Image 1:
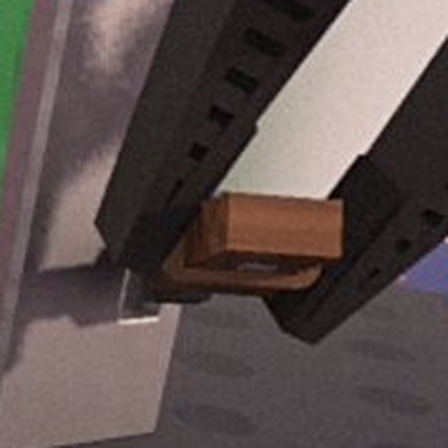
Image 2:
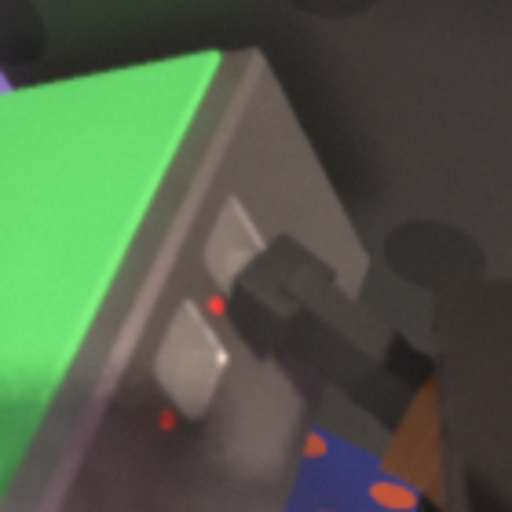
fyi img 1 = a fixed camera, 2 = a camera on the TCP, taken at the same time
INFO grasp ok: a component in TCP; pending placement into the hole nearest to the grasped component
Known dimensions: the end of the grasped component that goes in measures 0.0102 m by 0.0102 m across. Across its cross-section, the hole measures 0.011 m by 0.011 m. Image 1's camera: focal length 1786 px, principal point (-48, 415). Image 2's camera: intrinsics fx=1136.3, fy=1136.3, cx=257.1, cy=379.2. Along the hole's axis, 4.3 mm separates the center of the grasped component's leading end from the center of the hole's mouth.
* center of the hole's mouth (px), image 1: (146, 289)
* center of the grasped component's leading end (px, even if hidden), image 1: (169, 274)
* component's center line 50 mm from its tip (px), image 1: (260, 235)
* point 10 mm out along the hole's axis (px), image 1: (188, 307)
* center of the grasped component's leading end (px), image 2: (254, 274)
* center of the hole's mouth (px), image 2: (236, 255)
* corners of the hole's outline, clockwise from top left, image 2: (231, 196), (266, 253), (241, 313), (204, 257)
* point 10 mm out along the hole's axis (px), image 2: (302, 249)
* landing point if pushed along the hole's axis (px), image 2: (226, 276)
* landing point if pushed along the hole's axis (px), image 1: (151, 266)
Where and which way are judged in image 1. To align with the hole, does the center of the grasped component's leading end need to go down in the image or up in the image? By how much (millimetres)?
down, 4.0 mm
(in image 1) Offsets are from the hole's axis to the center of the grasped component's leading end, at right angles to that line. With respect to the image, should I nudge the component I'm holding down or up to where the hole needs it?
down
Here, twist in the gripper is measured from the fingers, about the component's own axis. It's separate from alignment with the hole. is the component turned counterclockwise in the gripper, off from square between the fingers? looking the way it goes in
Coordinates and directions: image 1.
yes
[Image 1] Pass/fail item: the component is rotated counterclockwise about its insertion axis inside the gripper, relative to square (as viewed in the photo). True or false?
True
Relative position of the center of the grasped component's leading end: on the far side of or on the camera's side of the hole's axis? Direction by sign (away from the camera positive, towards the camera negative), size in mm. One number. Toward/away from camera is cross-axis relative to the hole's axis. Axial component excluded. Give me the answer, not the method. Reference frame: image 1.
-1.0
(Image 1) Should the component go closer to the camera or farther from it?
Farther
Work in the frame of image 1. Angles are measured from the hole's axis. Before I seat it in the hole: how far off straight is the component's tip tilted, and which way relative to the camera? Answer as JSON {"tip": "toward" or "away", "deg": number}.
{"tip": "away", "deg": 40}
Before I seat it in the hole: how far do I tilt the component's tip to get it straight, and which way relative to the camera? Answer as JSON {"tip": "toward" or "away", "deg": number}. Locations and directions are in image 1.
{"tip": "toward", "deg": 40}
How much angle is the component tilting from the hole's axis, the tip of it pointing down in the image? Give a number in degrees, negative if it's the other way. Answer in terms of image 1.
11
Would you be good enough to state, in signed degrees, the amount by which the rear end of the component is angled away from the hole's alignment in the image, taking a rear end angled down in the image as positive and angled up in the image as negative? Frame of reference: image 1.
-11°
